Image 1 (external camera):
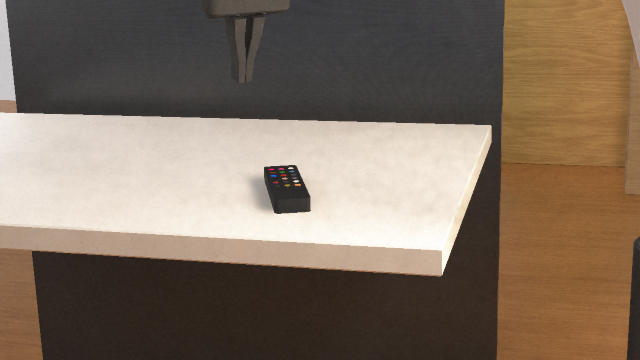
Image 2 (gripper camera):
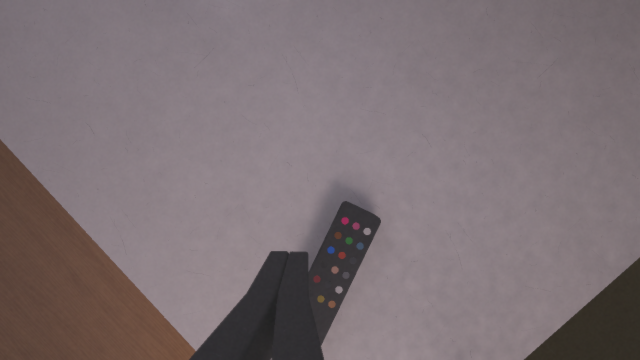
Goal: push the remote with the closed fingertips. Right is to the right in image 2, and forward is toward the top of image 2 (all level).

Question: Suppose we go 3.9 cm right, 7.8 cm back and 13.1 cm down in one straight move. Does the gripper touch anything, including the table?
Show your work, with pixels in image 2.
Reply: Path of the gripper's tip: [289, 270] to [346, 292]
Height above the table: 13.3 cm to 0.2 cm
After 13.8 cm, a finger hits the remote at [334, 300].
Answer: Yes.
